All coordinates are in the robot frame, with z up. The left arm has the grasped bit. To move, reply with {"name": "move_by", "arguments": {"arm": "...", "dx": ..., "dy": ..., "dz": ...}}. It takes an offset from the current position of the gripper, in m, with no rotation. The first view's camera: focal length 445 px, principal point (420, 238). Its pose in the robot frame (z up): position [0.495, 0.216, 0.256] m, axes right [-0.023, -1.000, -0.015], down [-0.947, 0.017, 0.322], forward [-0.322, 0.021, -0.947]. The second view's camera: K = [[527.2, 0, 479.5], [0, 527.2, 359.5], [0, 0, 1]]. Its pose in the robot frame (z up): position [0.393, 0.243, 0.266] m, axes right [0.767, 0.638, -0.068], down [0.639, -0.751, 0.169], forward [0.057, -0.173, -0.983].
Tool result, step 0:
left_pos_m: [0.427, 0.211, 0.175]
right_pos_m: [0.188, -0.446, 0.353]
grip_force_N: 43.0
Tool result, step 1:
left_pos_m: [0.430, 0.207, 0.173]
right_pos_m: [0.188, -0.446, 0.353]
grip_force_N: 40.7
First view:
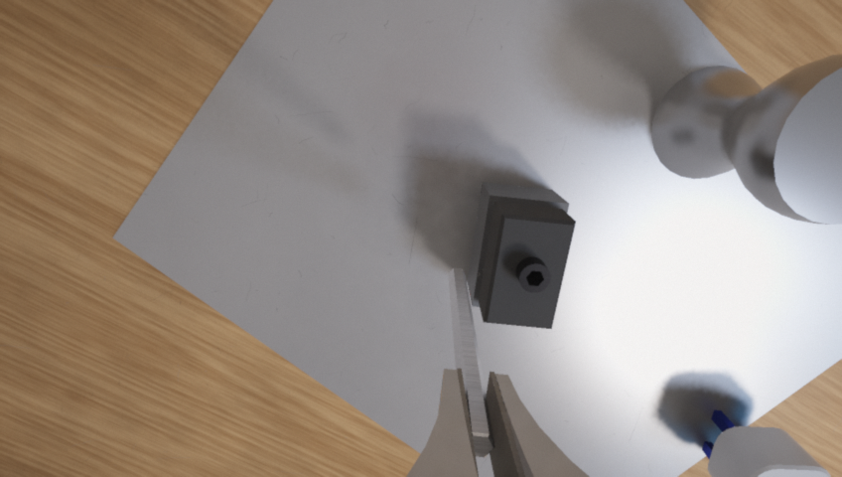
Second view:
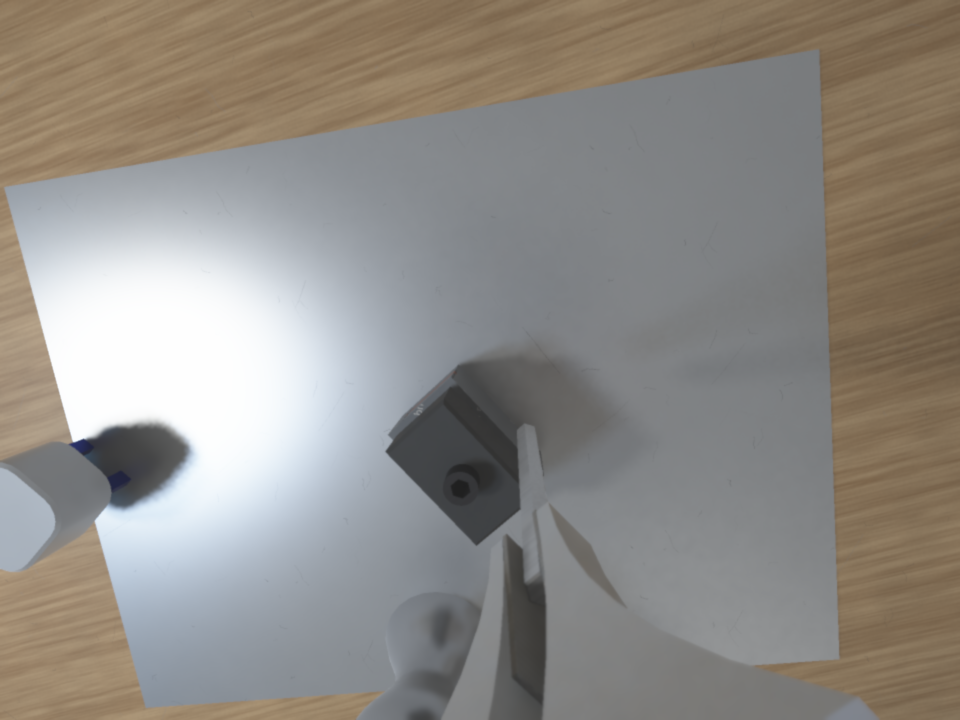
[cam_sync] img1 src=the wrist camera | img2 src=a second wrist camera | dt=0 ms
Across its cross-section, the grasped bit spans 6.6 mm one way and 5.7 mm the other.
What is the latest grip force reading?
40.7 N

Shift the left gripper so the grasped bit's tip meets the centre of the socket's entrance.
{"name": "move_by", "arguments": {"arm": "left", "dx": -0.003, "dy": -0.030, "dz": -0.003}}

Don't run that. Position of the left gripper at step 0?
[0.427, 0.211, 0.175]
